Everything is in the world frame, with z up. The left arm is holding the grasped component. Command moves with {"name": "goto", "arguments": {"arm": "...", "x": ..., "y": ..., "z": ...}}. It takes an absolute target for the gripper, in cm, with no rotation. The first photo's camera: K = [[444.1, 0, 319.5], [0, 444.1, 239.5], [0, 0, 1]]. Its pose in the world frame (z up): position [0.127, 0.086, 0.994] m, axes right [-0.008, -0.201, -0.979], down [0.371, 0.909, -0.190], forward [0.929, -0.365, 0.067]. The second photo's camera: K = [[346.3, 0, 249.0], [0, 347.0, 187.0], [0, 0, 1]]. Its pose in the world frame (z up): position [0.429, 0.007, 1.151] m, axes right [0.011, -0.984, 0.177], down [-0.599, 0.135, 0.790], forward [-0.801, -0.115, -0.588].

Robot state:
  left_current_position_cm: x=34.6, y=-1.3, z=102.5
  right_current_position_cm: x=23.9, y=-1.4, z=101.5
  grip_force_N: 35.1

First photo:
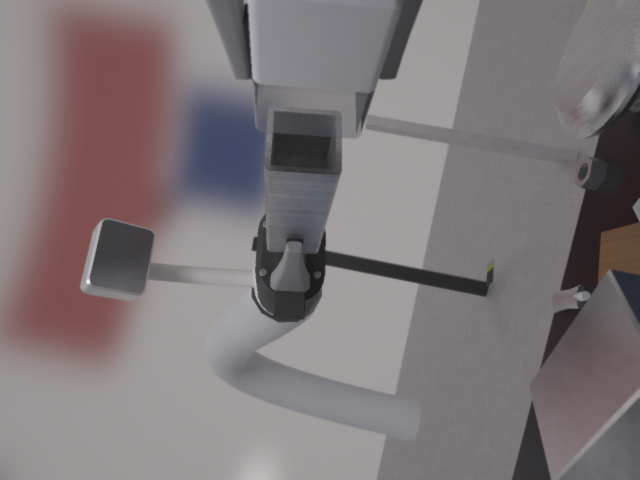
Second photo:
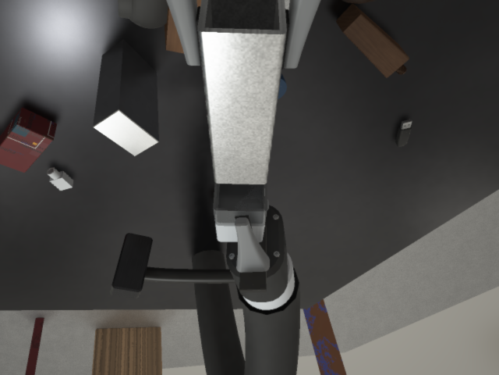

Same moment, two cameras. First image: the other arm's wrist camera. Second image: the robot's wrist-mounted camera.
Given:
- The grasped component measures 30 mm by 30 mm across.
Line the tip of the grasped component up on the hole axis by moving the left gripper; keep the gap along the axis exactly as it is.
{"name": "goto", "arguments": {"arm": "left", "x": 34.6, "y": -1.3, "z": 102.5}}

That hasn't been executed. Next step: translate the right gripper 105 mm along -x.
{"name": "goto", "arguments": {"arm": "right", "x": 13.4, "y": -1.4, "z": 101.5}}

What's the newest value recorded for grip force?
35.1 N
